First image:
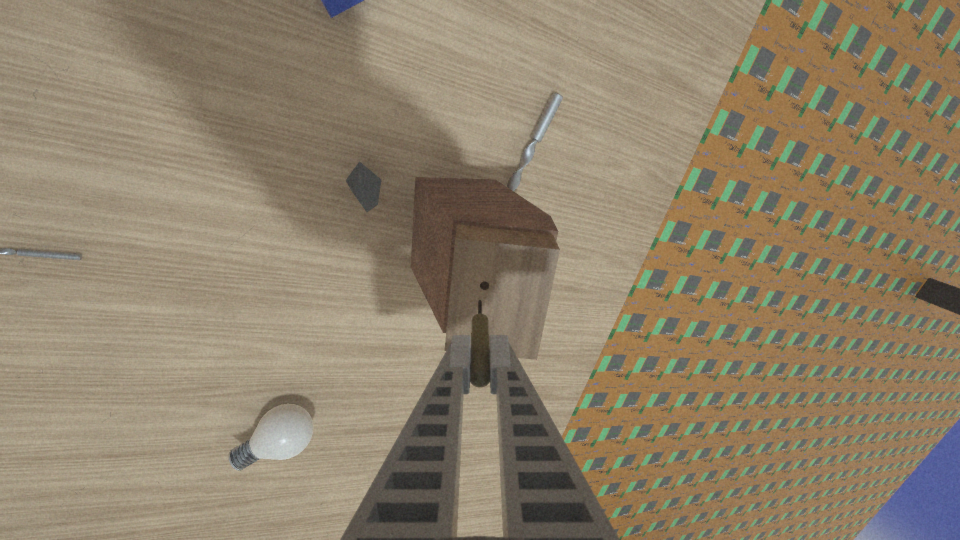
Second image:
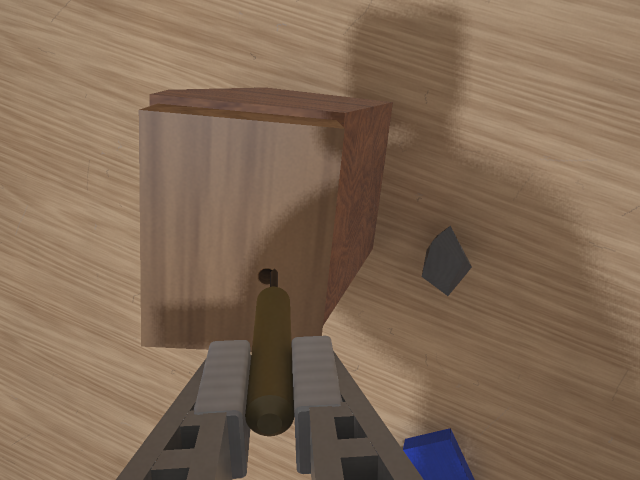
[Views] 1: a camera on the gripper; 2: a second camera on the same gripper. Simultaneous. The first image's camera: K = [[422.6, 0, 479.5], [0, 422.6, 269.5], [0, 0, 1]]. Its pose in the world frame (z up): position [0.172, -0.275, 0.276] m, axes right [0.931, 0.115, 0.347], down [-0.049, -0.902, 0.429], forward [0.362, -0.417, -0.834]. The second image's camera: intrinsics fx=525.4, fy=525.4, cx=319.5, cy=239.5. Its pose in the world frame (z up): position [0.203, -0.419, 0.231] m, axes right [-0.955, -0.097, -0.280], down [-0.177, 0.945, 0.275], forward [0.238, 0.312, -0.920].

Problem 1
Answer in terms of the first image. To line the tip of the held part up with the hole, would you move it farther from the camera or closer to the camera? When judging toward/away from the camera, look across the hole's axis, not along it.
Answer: Closer
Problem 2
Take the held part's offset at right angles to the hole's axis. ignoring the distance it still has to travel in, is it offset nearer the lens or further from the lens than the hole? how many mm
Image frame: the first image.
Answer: further from the lens, 4.3 mm
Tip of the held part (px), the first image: x=479, y=299
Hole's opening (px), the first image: x=484, y=285
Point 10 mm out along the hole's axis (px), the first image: x=484, y=295
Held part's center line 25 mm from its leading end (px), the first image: x=479, y=328
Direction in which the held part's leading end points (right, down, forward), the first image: [0.00, -0.42, 0.91]
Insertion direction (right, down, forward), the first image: [0.00, -0.42, 0.91]
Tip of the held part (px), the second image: x=274, y=269
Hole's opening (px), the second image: x=266, y=276
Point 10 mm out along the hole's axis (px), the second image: x=265, y=292
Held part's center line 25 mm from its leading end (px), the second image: x=273, y=314
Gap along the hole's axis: 0.56 cm
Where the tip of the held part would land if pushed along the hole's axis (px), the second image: x=274, y=261
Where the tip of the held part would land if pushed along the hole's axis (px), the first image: x=479, y=293
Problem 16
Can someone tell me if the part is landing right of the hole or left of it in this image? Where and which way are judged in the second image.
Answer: It's landing right of it.
